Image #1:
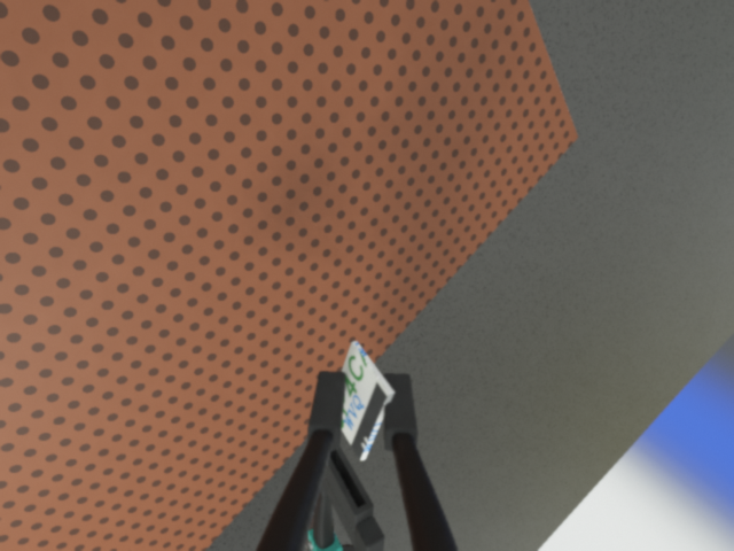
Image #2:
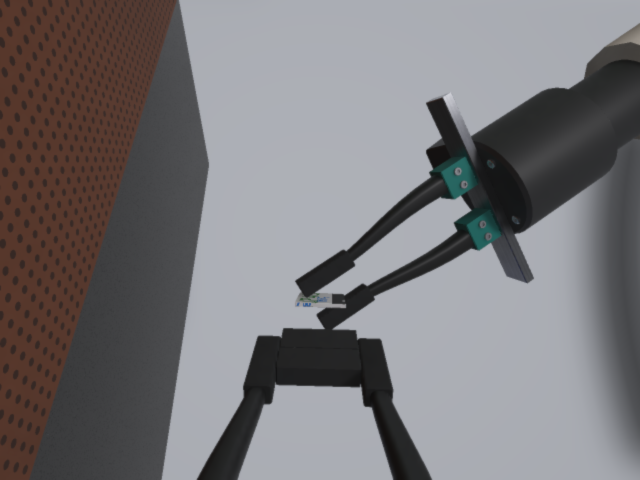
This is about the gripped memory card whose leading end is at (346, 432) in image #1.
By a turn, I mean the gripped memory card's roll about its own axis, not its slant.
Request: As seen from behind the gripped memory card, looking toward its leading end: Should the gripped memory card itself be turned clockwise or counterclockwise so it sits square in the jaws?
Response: clockwise
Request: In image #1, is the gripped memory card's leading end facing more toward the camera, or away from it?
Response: away
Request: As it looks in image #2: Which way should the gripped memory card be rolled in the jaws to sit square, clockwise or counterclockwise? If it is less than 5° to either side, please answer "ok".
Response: counterclockwise
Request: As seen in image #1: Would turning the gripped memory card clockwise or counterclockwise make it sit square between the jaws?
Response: clockwise
